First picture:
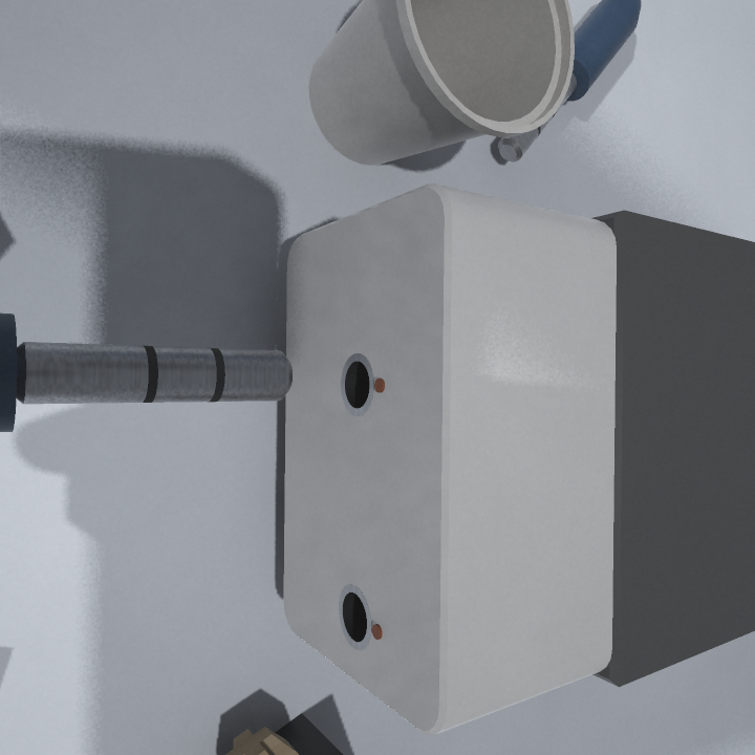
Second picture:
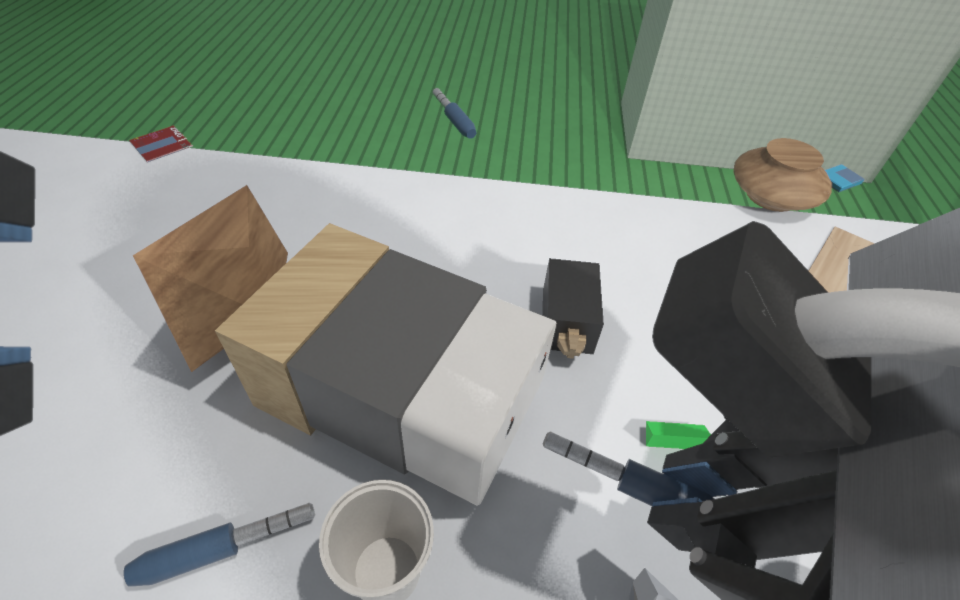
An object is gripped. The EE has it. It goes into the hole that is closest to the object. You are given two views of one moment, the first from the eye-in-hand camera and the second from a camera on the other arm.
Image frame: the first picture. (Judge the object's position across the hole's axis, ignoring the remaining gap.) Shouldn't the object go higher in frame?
No
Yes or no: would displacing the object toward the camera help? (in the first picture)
No
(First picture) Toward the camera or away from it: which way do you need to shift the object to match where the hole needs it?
Away
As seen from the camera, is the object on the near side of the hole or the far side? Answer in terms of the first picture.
near
